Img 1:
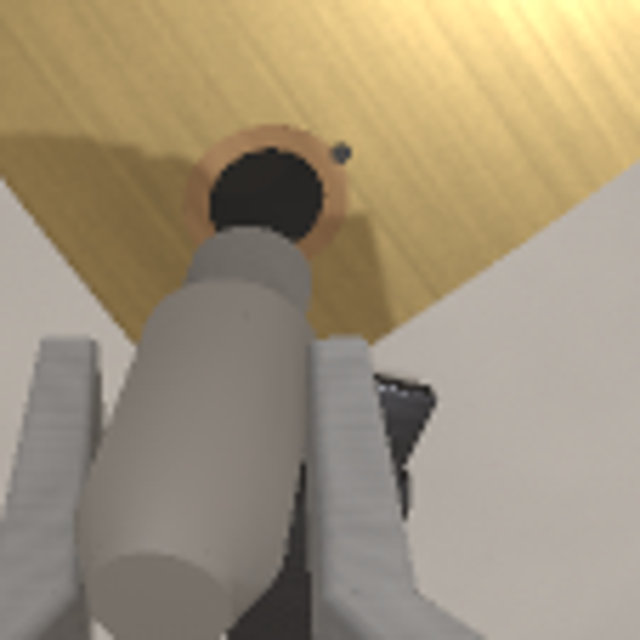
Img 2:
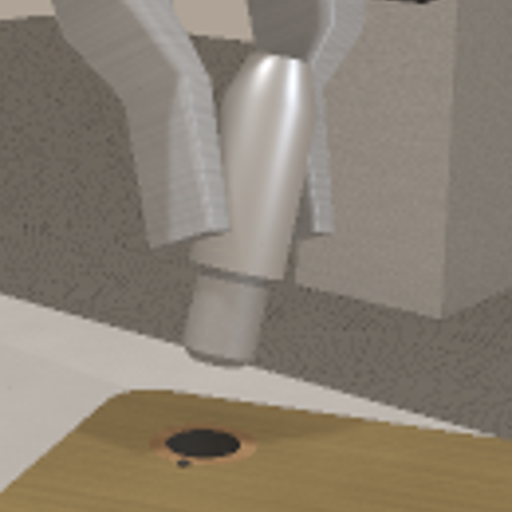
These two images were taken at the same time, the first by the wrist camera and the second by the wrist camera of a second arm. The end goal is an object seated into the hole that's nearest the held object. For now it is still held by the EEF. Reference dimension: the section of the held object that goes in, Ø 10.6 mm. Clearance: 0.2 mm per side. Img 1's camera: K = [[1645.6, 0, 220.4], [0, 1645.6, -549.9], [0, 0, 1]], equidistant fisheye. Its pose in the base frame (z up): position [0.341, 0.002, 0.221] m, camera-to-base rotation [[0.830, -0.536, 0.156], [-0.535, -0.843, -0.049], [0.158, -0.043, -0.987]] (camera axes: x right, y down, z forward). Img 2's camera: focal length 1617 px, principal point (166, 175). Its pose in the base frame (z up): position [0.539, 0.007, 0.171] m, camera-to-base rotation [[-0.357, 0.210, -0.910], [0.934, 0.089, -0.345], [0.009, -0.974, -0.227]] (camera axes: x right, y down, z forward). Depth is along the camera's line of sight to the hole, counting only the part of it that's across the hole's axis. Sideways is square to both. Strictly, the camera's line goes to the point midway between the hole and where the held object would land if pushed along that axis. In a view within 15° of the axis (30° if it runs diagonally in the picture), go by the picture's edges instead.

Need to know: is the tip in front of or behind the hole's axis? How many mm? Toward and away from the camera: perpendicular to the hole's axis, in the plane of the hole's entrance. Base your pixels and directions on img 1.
0.3 mm behind
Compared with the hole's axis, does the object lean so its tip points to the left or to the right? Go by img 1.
Right
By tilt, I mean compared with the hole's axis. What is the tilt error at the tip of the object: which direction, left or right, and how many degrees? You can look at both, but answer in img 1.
Right, 18°
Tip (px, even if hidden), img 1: (252, 270)
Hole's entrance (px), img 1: (266, 201)
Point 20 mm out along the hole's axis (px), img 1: (311, 293)
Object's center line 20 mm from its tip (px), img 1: (219, 393)
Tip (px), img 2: (215, 363)
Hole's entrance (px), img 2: (203, 443)
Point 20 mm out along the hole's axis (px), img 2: (205, 313)
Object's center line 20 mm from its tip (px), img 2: (243, 230)
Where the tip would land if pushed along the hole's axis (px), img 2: (214, 435)
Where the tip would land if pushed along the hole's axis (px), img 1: (231, 219)
